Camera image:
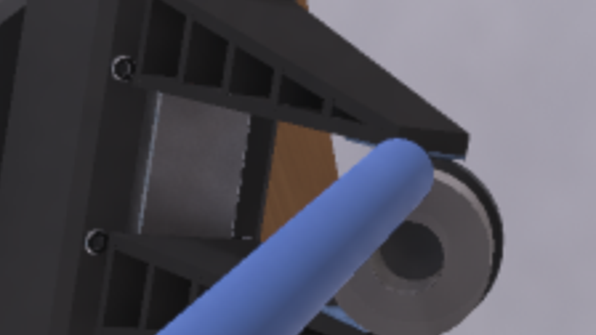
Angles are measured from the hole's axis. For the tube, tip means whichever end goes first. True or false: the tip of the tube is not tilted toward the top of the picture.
False
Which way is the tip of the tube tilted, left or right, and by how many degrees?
Right, 12 degrees
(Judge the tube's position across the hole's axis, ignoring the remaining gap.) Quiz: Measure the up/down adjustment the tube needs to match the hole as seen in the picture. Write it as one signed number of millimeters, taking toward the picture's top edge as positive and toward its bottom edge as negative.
-12.4 mm
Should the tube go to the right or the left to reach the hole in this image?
The right
